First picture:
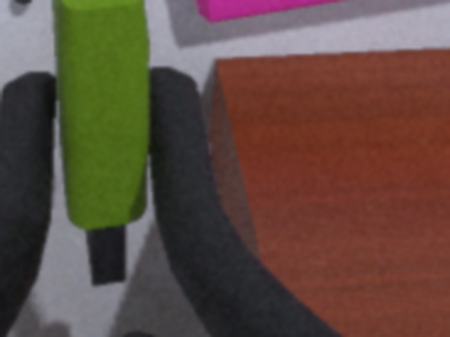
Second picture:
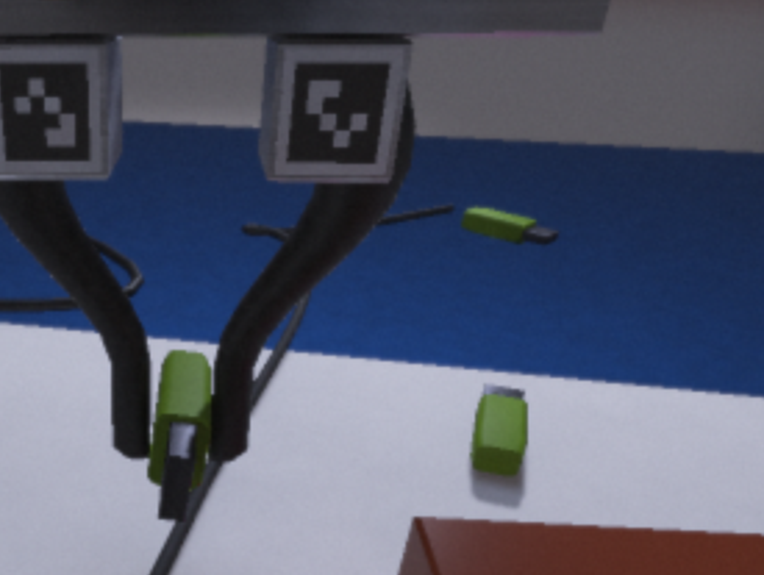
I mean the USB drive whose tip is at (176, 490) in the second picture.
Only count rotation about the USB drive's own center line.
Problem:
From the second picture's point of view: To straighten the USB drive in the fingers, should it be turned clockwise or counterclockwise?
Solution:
Counterclockwise
